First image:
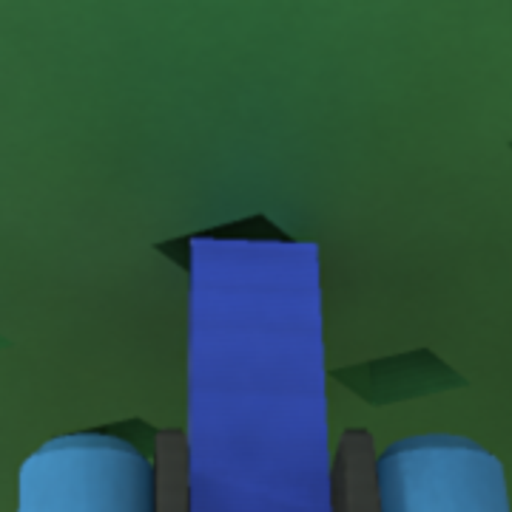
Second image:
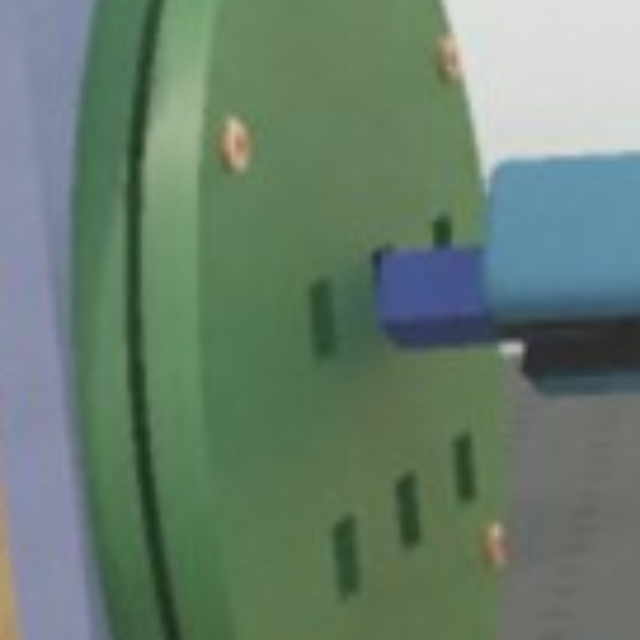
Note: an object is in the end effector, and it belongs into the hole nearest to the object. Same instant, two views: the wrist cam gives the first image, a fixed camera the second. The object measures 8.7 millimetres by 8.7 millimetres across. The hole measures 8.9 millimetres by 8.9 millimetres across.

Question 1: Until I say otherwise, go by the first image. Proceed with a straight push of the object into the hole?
Not yet. Tilt the object's tail end 3° right, pivoting on its tip. Turn it 33° counterclockwise, as seen from its tail end. Move the object 0.9 mm left and 1.8 mm towards the camera. Then guide it straight in.
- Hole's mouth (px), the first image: (236, 253)
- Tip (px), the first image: (250, 268)
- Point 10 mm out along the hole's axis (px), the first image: (245, 397)
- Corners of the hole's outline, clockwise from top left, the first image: (150, 245), (261, 213), (321, 262), (213, 291)
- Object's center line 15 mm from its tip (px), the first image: (255, 491)
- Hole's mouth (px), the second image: (385, 285)
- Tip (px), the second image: (390, 302)
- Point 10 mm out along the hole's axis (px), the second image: (469, 281)
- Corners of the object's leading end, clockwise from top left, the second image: (380, 252), (404, 283), (399, 351), (376, 321)
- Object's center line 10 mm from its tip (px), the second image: (472, 296)
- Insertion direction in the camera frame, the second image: [-0.98, 0.03, 0.21]
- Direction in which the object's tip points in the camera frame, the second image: [-0.97, 0.05, 0.25]
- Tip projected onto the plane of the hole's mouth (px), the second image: (387, 302)
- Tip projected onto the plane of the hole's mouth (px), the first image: (250, 264)
